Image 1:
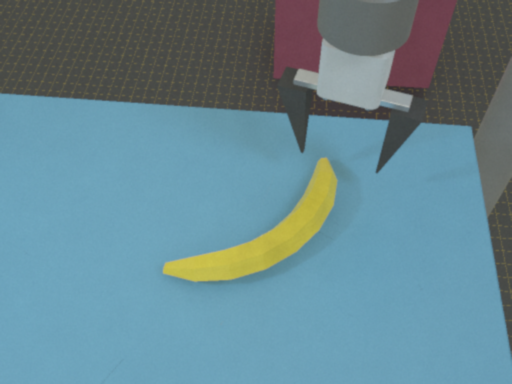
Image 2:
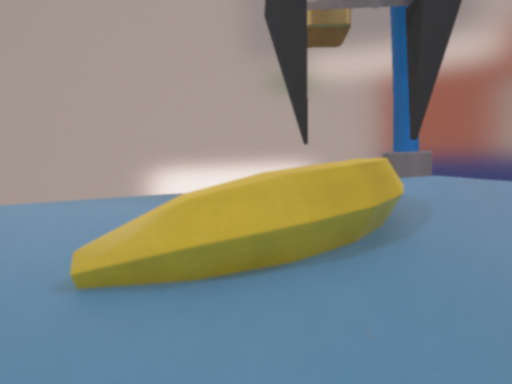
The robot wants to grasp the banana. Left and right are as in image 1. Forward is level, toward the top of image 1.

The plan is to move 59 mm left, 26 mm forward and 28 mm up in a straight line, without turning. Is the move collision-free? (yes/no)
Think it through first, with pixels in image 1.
Path of the gripper's tip: [339, 161] to [276, 119]
Height above the table: 36 mm to 64 mm
Nothing is in the way.
Answer: yes
